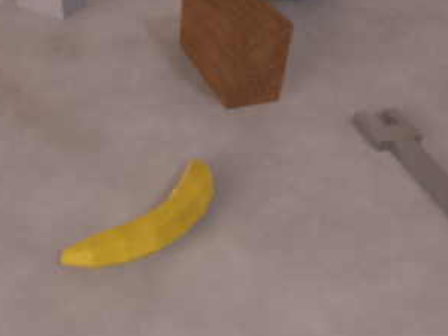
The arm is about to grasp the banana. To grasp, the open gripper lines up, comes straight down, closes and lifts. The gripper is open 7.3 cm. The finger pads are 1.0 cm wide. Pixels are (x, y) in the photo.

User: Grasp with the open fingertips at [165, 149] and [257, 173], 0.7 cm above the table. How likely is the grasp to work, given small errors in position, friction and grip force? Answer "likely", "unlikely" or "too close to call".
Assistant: unlikely
